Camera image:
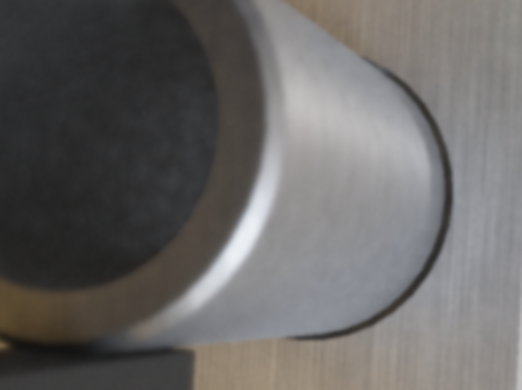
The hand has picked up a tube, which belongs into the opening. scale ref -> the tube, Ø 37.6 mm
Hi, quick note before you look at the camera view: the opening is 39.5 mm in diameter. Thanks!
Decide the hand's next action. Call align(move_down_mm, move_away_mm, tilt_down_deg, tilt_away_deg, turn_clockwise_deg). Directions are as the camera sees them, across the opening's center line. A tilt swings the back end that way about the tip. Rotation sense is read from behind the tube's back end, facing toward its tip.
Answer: align(0.0, 0.2, 0, 0, 0)
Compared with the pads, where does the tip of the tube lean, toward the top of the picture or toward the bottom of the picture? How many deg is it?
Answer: 0°
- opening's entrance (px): [309, 194]
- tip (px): [305, 192]
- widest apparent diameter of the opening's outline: 293 px
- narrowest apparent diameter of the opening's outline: 278 px
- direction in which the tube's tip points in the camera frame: [0.22, 0.04, 0.98]
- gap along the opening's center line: 2 mm
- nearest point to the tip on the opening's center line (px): [304, 192]
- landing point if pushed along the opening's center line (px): [310, 194]
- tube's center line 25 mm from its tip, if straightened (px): [236, 175]
